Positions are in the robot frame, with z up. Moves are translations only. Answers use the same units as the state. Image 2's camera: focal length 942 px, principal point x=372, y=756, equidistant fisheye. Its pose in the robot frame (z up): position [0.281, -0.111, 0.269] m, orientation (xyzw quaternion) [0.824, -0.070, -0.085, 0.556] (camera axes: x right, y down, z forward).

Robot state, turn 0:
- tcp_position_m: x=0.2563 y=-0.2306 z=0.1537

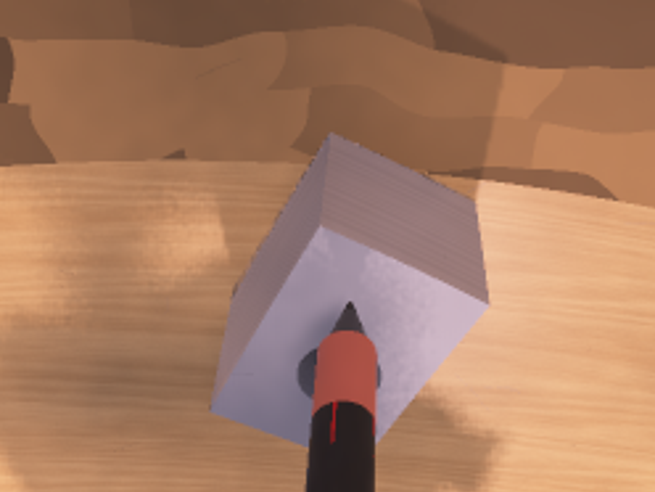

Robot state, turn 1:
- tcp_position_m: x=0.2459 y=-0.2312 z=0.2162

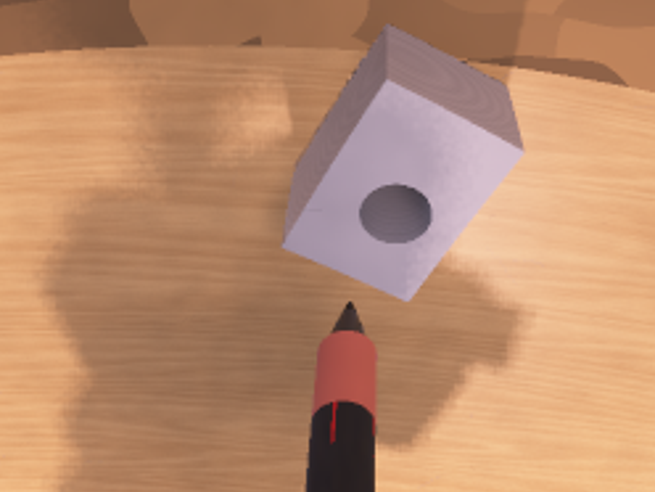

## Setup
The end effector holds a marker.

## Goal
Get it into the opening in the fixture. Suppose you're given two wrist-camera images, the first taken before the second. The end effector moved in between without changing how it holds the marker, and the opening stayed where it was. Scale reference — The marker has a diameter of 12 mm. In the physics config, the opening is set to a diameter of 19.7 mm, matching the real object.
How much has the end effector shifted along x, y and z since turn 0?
x=-0.0104 y=-0.0006 z=0.0625
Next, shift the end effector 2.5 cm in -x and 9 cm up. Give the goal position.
x=0.2209 y=-0.2312 z=0.3062
